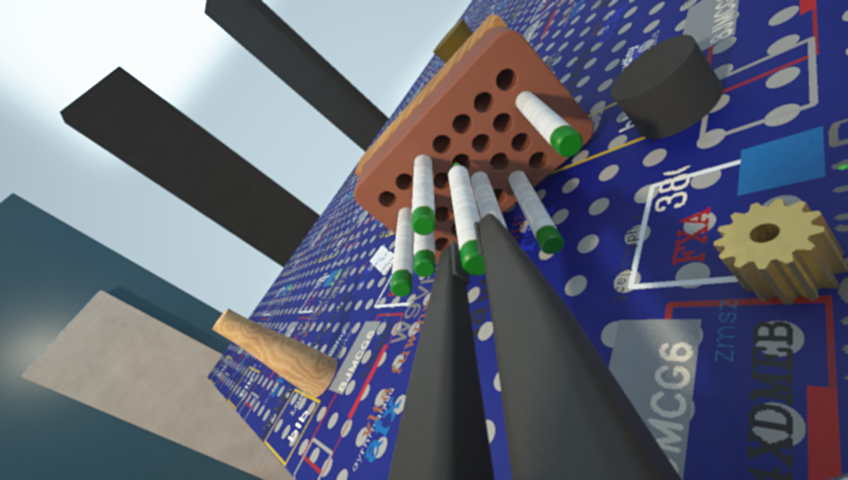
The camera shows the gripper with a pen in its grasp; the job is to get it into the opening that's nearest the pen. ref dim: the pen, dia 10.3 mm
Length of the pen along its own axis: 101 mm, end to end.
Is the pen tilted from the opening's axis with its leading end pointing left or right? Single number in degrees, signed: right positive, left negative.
0
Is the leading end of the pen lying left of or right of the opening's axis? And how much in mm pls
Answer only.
Left, 3 mm
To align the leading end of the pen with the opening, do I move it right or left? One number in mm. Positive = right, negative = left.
3
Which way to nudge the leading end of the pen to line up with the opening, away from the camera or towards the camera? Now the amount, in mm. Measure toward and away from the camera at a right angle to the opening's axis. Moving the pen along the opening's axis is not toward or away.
Away, 4 mm
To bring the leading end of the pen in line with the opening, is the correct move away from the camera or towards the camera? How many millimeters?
Away, 4 mm
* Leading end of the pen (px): (455, 162)
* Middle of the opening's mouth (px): (461, 162)
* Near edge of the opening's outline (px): (459, 154)
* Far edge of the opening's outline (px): (463, 171)
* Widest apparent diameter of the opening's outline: 19 px
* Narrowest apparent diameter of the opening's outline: 18 px
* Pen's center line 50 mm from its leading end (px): (463, 201)
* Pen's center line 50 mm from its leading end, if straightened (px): (463, 201)
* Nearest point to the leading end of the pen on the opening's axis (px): (462, 168)
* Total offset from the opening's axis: 5 mm
